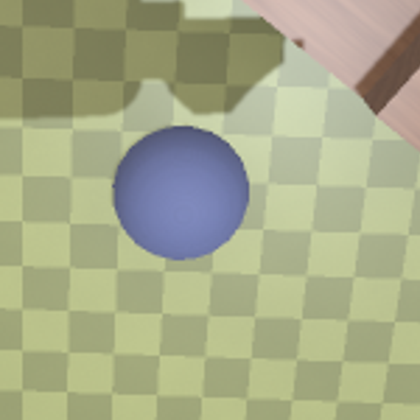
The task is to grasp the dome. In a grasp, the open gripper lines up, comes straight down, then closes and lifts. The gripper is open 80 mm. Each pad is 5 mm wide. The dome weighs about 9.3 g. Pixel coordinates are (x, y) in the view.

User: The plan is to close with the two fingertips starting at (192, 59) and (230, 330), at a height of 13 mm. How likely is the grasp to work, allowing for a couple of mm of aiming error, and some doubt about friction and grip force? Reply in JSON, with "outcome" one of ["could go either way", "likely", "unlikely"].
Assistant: {"outcome": "unlikely"}
